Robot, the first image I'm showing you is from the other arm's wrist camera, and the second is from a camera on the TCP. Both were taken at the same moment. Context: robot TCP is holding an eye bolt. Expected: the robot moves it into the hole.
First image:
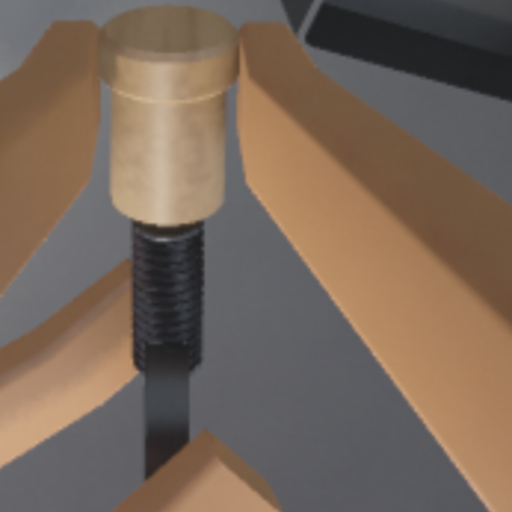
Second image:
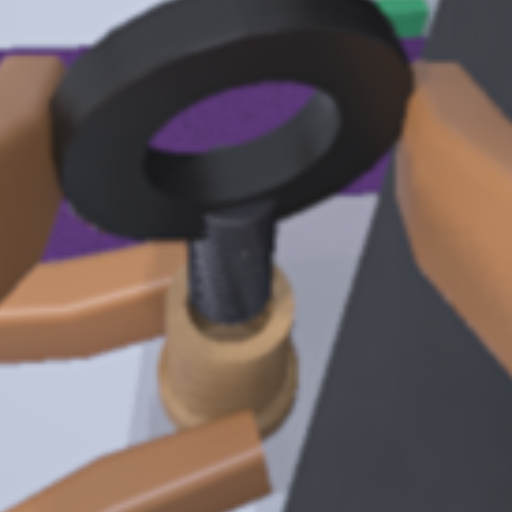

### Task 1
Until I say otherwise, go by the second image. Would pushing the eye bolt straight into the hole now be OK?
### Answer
Yes. It's lined up and straight, so slide it straight in.
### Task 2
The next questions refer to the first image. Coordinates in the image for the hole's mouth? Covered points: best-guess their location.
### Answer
(167, 194)
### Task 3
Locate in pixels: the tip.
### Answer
(167, 218)
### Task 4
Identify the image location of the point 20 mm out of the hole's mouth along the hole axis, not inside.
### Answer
(166, 320)
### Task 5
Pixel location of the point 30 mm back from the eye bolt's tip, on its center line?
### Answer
(167, 400)
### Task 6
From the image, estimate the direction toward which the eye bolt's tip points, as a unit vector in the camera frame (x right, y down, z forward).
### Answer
[0.01, -0.94, -0.34]
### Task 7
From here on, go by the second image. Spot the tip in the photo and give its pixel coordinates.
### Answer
(230, 288)
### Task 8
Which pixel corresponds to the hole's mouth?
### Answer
(230, 302)
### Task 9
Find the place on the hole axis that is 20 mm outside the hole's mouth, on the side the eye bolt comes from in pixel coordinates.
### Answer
(232, 216)
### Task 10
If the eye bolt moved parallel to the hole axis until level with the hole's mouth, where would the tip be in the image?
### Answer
(230, 302)
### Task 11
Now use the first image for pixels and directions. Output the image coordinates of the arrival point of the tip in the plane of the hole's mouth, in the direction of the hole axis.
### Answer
(168, 194)
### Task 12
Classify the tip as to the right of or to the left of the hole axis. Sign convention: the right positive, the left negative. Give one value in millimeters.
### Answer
0.0
